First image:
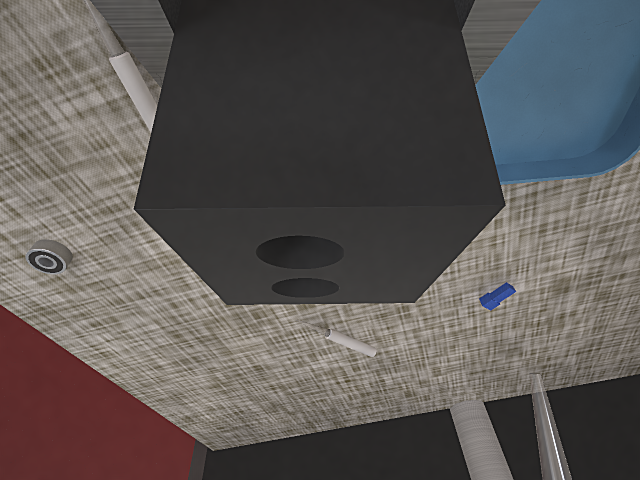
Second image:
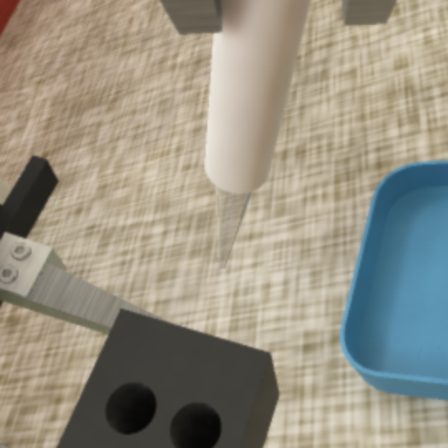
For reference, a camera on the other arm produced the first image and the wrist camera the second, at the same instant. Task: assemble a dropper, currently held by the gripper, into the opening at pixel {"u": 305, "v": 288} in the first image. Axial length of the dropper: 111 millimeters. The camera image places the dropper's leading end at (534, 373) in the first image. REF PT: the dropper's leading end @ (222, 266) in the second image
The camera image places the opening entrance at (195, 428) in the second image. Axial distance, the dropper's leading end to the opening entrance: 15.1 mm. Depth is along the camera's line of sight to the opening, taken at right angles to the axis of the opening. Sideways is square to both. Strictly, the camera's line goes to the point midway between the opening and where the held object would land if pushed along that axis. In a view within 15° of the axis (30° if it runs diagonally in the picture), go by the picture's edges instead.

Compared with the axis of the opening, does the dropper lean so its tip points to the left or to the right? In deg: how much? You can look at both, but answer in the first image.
left, 1°

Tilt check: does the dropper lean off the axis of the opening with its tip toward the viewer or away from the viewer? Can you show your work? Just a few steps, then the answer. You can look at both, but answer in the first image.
If it were straight, the dropper would be seen about 87° from end-on
It's seen about 98° from end-on
Its rear end leans 98 - 87 = 11° away from the viewer, so its tip points toward the viewer
Answer: toward
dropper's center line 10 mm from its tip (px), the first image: (550, 445)
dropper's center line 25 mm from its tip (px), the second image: (230, 215)
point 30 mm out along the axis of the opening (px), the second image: (168, 403)
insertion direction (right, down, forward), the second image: [0.02, 0.45, 0.89]
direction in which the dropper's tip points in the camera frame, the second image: [-0.17, 0.46, 0.87]
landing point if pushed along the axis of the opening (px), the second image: (229, 289)
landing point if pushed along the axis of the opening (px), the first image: (512, 279)
